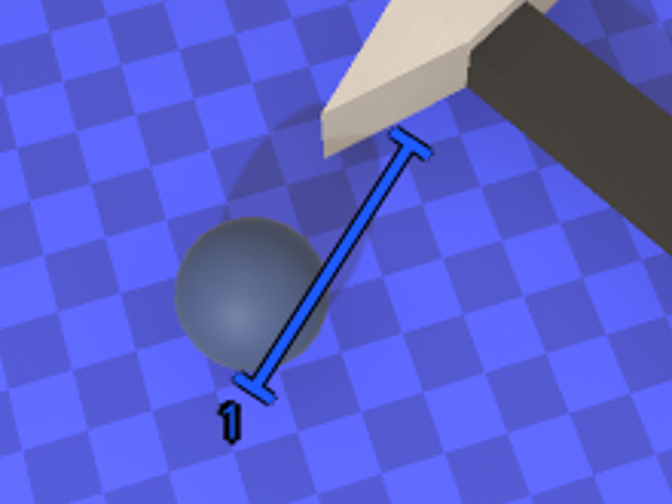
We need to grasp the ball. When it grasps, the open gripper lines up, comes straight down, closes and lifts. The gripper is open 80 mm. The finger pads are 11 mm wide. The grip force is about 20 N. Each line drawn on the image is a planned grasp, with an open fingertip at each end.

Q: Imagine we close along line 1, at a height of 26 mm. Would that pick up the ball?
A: No
